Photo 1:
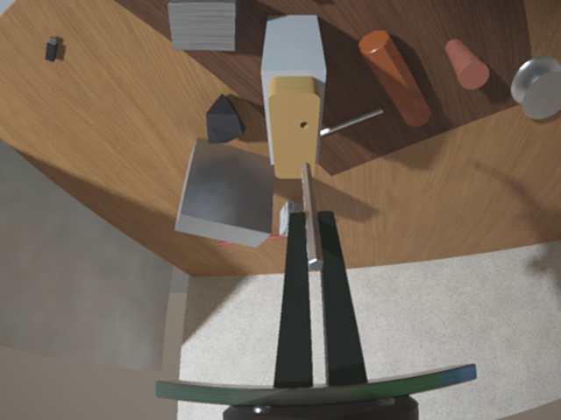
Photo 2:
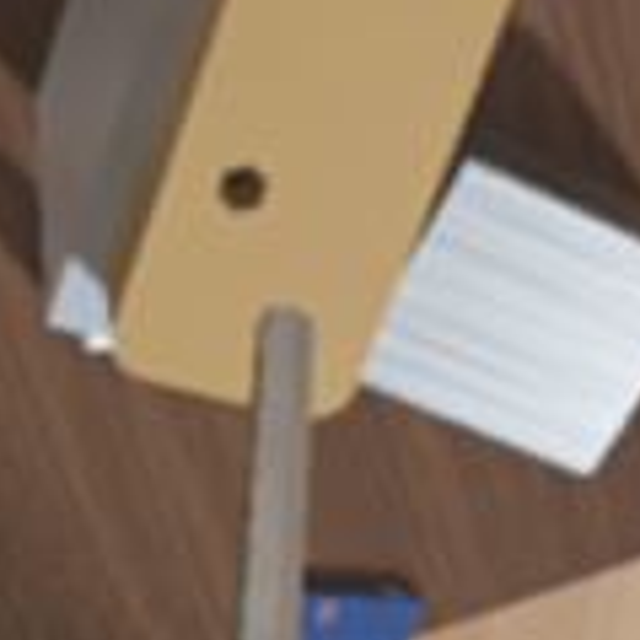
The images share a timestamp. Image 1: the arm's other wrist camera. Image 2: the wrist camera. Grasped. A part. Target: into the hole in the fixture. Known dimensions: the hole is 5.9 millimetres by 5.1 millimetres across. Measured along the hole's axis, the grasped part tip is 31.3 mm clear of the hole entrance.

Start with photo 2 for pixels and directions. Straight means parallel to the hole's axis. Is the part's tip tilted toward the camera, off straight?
Yes.
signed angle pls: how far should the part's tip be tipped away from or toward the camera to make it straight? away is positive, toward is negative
+23.5°
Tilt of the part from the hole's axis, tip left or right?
Right
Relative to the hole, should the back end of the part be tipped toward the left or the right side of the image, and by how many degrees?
Toward the right side, 16.5 degrees
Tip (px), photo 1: [305, 166]
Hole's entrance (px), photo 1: [304, 125]
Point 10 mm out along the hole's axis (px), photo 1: [304, 137]
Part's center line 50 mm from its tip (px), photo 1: [311, 219]
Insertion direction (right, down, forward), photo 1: [0.02, -0.88, 0.48]
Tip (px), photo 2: [285, 319]
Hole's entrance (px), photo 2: [242, 189]
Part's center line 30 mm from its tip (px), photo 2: [267, 613]
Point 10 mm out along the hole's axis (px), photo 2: [254, 226]
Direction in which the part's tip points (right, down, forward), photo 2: [0.12, -0.72, 0.68]
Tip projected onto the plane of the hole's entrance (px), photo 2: [243, 189]
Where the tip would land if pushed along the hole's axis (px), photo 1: [304, 125]
